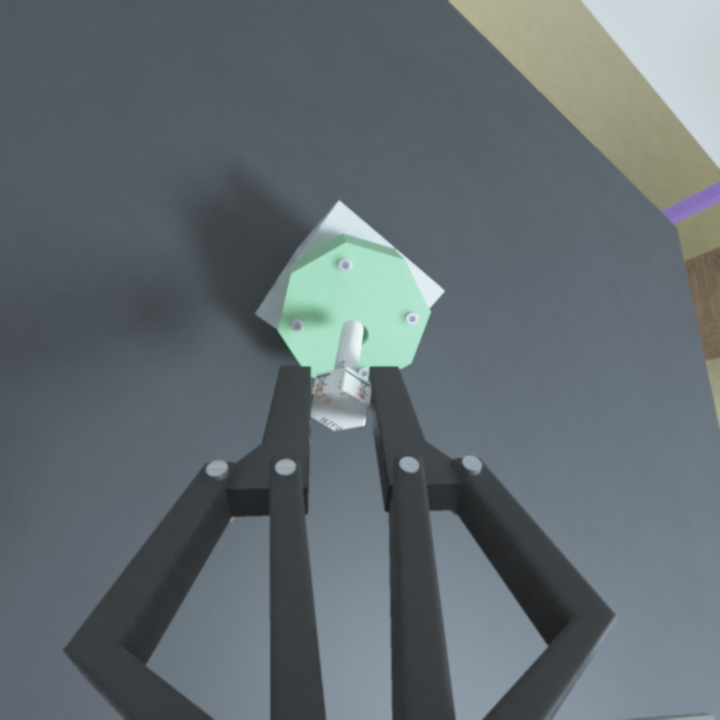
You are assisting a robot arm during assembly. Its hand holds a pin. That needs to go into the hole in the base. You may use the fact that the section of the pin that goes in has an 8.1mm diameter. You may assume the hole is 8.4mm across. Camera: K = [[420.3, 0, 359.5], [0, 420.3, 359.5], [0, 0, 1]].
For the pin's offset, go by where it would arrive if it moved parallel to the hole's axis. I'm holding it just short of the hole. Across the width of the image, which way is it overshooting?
To the left.

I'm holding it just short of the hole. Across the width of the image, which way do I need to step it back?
To the right.

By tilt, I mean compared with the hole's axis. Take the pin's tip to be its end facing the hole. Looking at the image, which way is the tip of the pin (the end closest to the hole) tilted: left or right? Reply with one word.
right

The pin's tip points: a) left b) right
b

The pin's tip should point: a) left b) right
a

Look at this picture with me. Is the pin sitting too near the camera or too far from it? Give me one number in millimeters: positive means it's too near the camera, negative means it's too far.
+6.4 mm

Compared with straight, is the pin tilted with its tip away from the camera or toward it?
It's tilted with its tip toward the camera.

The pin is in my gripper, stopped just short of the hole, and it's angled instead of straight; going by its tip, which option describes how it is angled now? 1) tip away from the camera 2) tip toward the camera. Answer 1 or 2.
2

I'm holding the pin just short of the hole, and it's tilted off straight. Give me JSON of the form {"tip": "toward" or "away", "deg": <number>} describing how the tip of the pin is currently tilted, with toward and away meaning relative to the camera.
{"tip": "toward", "deg": 14.5}
